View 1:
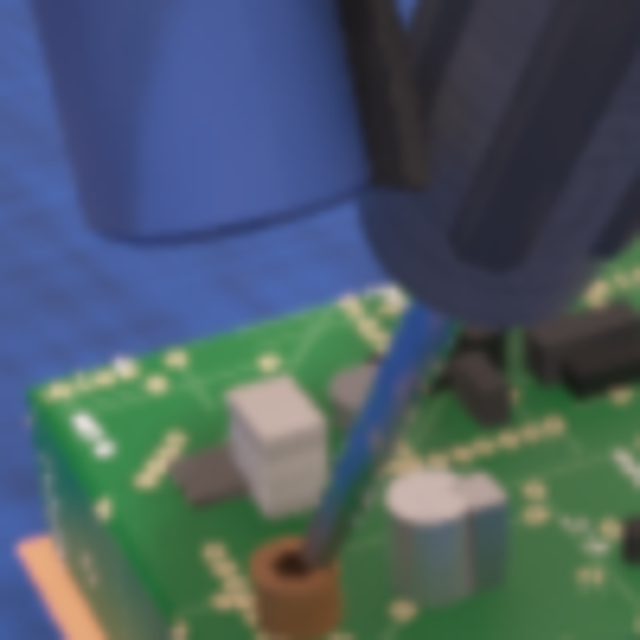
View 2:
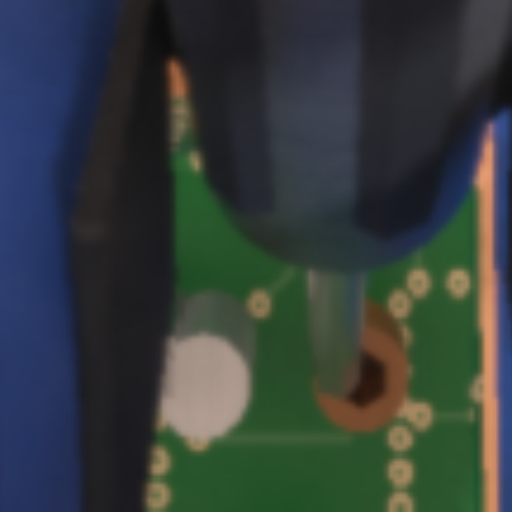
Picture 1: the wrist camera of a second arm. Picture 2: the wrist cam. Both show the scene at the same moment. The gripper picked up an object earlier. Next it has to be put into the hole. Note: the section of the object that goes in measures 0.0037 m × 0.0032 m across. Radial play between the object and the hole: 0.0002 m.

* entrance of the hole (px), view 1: (294, 564)
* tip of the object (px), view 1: (319, 551)
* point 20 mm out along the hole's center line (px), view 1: (279, 351)
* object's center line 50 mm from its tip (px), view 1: (472, 236)
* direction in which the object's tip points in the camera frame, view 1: [-0.18, 0.32, 0.93]
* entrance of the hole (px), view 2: (361, 378)
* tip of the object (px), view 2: (336, 373)
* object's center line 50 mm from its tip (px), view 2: (339, 131)
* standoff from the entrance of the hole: 1.2 mm
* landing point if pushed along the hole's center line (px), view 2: (336, 366)
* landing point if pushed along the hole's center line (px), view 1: (320, 563)
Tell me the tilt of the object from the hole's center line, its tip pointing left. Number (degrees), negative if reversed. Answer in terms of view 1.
+11
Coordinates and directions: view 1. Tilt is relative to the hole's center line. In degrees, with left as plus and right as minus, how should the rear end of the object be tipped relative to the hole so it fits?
+11°
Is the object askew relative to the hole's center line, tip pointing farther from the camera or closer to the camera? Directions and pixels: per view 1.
farther
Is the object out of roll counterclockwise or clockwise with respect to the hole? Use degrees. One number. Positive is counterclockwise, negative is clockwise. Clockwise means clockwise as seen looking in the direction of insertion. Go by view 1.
+13
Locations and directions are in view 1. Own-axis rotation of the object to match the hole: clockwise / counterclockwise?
clockwise
